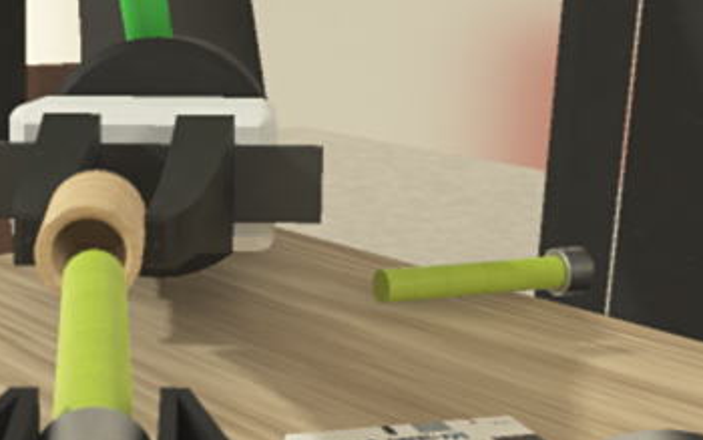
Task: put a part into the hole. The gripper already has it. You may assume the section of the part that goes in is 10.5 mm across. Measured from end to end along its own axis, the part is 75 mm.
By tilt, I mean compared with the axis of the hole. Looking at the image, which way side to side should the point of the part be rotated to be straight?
Right
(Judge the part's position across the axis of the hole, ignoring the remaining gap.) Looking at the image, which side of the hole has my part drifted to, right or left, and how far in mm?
Right, 1.9 mm
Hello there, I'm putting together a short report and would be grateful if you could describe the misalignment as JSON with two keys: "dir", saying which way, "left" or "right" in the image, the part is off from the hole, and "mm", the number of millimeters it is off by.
{"dir": "right", "mm": 1.9}
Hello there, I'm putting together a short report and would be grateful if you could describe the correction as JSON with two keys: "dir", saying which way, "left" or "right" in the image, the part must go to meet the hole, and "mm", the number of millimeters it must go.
{"dir": "left", "mm": 1.9}
